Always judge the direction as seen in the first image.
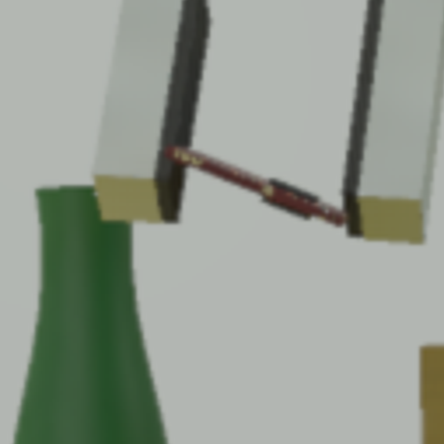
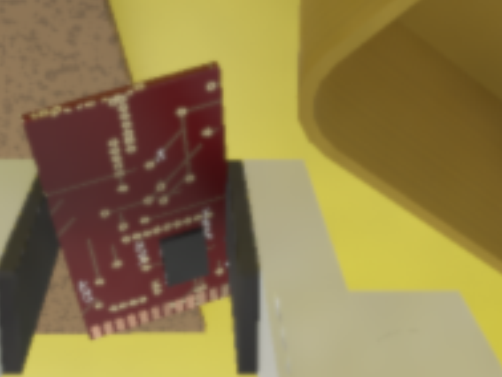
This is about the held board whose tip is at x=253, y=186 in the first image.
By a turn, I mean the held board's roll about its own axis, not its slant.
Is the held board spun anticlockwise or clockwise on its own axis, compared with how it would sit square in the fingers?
Clockwise

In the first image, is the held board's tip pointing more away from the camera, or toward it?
Toward
